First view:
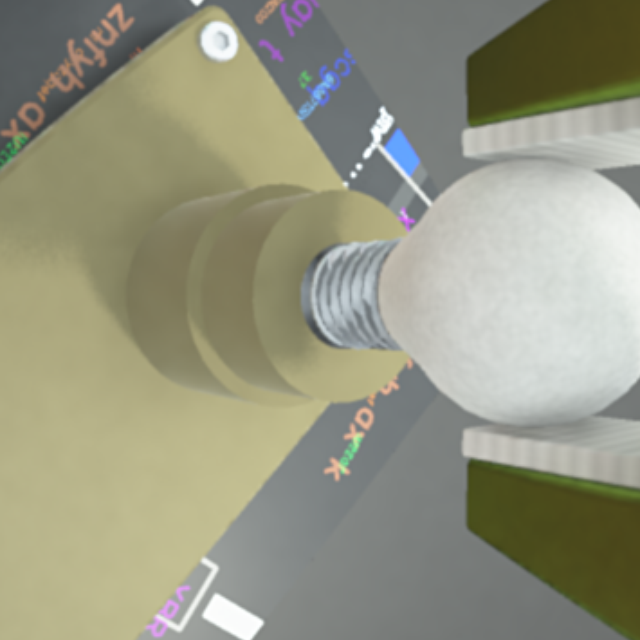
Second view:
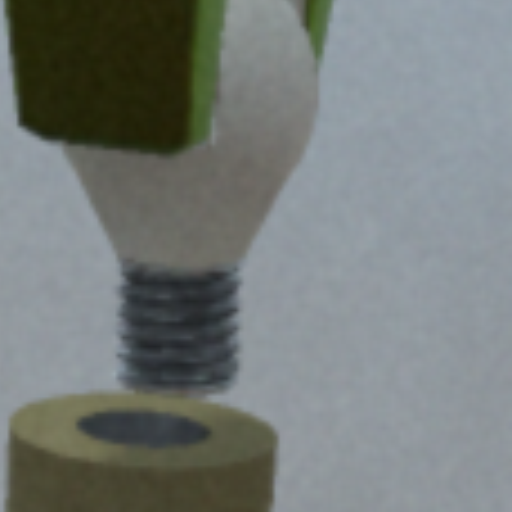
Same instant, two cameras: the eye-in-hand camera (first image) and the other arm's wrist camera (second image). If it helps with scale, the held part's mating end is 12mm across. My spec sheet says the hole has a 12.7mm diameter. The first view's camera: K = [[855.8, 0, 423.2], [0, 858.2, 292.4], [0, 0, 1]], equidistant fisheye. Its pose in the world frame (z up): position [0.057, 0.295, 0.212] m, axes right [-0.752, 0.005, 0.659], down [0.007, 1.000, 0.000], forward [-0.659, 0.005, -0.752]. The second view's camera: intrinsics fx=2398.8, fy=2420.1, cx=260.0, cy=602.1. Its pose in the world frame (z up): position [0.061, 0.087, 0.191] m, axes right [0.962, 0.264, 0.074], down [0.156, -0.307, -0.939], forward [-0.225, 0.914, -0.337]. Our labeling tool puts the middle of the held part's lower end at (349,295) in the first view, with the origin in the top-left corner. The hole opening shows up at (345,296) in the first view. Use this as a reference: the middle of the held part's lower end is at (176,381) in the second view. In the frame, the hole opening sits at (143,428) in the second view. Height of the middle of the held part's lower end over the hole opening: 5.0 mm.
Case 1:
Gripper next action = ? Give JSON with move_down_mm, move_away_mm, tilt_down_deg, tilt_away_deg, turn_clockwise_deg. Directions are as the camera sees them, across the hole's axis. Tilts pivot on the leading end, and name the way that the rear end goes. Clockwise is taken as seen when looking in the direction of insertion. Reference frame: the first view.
{"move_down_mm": 0.0, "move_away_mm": 3.0, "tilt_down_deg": 1, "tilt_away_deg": -2, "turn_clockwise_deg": 0}
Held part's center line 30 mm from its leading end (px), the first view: (564,292)
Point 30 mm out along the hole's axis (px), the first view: (536,297)
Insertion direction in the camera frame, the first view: [-0.66, 0.00, 0.75]
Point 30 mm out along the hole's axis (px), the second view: (162,104)
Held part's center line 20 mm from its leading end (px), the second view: (182,164)
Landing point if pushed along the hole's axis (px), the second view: (173,432)
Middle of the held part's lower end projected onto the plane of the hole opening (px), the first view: (324,295)
